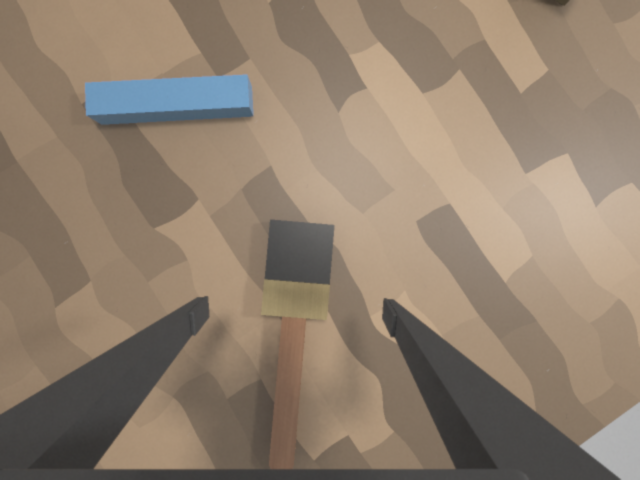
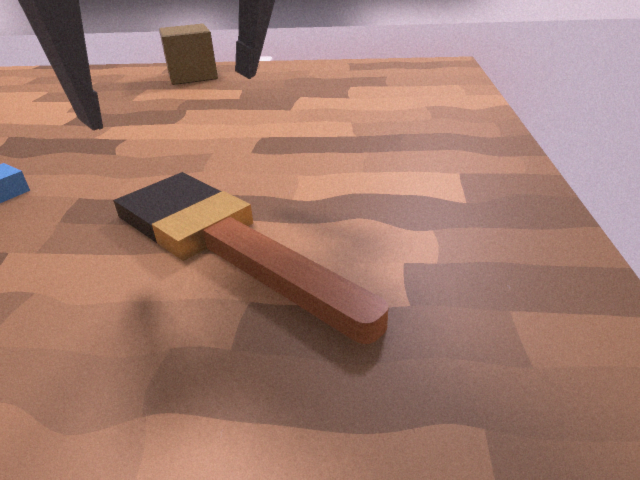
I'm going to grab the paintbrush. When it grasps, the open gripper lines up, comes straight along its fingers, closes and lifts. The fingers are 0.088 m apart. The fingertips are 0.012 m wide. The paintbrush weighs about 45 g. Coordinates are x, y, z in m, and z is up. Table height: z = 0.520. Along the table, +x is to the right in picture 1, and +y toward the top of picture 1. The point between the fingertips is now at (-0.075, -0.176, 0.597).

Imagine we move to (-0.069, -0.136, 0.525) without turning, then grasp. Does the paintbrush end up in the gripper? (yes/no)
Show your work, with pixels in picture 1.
Open fingertips: (253, 235) and (366, 237)
Their height above the table: 0.005 m
Way in: clear.
The fingers overlap it by 0.008 m from their tips.
Width at the pads: 0.050 m
Once gripped, the pads press on it about 5° from head-on.
Weight: about 45 g
Center of mass: (294, 316)
The pads can hold that.
Answer: yes

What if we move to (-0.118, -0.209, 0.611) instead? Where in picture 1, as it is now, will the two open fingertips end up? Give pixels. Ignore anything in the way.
(98, 387) and (296, 388)

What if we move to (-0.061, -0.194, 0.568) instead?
(248, 325) and (392, 326)

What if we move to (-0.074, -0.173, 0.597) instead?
(211, 299) and (383, 301)

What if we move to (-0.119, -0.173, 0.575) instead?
(146, 293) and (298, 295)

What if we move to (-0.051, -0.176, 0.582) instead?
(261, 301) and (417, 302)

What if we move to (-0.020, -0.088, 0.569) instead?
(316, 154) and (456, 157)

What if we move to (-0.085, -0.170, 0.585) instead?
(197, 290) and (357, 292)
